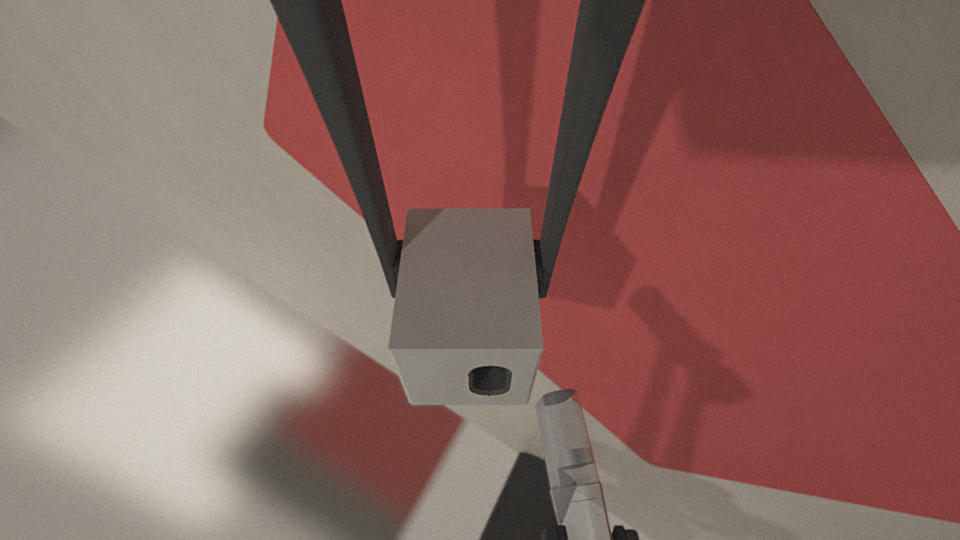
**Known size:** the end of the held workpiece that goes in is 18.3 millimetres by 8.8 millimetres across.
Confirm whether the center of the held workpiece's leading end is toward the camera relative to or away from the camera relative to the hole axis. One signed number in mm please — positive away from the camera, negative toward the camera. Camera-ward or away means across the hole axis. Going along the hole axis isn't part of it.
+2
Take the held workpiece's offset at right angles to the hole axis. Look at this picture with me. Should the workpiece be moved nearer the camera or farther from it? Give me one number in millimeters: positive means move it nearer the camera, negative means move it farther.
+2 mm
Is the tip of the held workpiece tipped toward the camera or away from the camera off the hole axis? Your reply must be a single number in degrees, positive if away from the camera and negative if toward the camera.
-7
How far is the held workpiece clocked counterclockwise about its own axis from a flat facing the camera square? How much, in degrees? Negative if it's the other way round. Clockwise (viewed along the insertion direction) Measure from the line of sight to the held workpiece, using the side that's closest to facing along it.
-15
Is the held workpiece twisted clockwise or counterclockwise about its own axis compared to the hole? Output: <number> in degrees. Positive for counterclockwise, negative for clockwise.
-3
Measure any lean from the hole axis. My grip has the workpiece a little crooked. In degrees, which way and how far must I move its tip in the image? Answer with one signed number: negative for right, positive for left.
-7°
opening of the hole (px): (489, 381)
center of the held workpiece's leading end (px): (555, 398)
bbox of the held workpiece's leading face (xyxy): [535, 389, 575, 406]
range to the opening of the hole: 11.4 cm
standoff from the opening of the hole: 4 mm
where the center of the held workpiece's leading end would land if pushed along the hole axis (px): (553, 382)
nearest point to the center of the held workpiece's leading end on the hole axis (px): (490, 397)
